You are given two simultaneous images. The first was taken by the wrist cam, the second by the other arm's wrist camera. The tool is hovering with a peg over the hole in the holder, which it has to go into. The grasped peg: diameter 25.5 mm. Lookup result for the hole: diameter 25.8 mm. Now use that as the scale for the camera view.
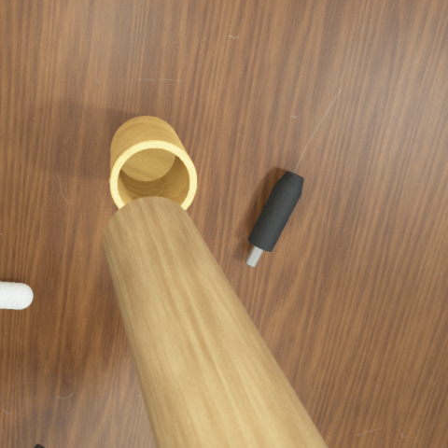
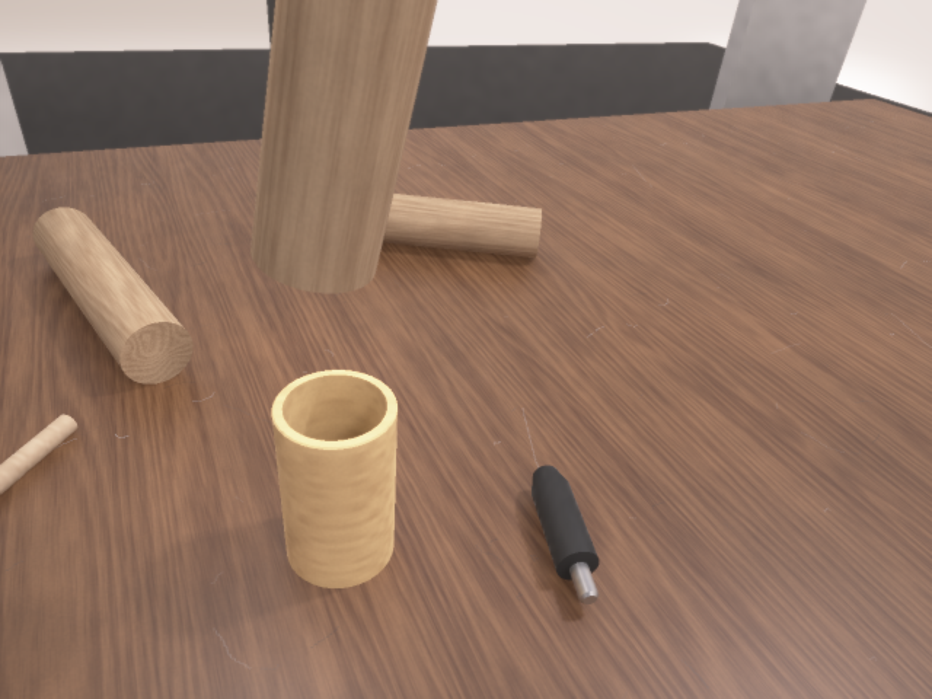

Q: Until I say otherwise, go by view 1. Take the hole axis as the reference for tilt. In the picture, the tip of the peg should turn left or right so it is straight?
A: right

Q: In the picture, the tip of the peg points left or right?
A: left

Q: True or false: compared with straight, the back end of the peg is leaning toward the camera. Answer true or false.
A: false

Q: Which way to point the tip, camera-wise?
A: Away from the camera.

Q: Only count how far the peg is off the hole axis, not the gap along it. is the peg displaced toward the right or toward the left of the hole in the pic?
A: toward the left

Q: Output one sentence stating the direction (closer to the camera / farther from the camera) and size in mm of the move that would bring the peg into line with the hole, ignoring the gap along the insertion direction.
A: Move it 2 mm closer to the camera.

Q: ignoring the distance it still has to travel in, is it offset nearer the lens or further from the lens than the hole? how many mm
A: further from the lens, 2 mm
